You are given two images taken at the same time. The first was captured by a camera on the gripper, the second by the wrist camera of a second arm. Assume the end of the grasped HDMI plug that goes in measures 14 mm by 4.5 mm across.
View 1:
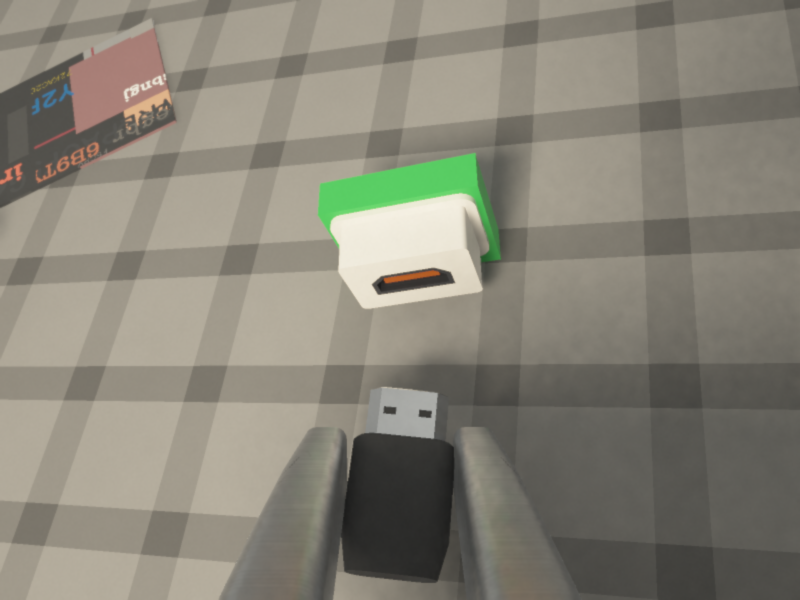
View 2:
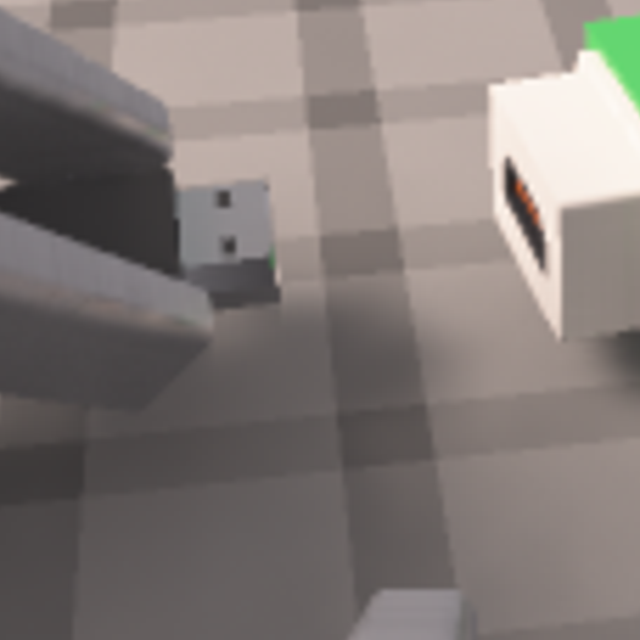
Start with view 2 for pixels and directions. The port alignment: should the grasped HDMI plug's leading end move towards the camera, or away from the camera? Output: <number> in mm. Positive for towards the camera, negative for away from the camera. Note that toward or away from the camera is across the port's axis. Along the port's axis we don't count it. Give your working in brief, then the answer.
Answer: View 2: tip at (273, 232), port at (524, 210)
View 1: tip at (409, 393), port at (411, 280)
Let g be the gap along the axis, d the offset away from view 2's camera, and s the offset downward in view 2
s ≈ -1.8 mm
In view 2 it looks 24.3 mm out along the axis: 0.98 g + 0.22 d = 24.3
In view 1 it looks -0.6 mm across the axis (right is positive): -0.68 d + 0.74 s = -0.6
Solving: g = 25.0 mm, d = -1.1 mm
Final answer: -1.1

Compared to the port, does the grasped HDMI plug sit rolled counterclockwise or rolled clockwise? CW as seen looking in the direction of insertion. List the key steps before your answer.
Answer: Across its tip, its midline runs from (267, 180) to (279, 287)
Matched to the port, that would run from (269, 195) to (276, 272)
So it's rolled about 16° clockwise
Final answer: Clockwise

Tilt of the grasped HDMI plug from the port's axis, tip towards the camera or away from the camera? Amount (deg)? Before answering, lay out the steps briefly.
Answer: If it were straight, the grasped HDMI plug would be seen about 85° from end-on
It's seen about 91° from end-on
Its rear end leans 91 - 85 = 6° away from the camera, so its tip points towards the camera
Final answer: Towards, 6°

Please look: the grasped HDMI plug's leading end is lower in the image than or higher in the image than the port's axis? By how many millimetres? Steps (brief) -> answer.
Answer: Tip at (273, 232), port at (524, 210)
Gap along the axis ≈ 25.2 mm
Pushed straight in, it lands at (523, 191)
Its miss has a component of 18.4 px up in the image
Scale that way ≈ 10.02 px/mm
Offset = 18.4 / 10.02 = 1.8 mm
Final answer: Higher, 1.8 mm
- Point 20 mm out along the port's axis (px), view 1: (412, 372)
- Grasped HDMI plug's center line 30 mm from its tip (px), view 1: (391, 569)
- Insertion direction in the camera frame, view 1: [0.00, -0.86, 0.51]
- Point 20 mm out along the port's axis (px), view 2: (327, 242)
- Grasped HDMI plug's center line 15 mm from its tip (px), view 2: (116, 252)
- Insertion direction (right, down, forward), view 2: [0.96, -0.16, 0.23]
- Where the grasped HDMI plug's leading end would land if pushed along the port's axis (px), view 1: (408, 274)

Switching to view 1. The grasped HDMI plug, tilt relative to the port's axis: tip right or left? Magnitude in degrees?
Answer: Right, 6°

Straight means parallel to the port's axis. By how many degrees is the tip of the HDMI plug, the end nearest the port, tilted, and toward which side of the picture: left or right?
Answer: 6° to the right

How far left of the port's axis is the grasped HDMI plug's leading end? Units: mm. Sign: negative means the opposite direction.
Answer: 0.6
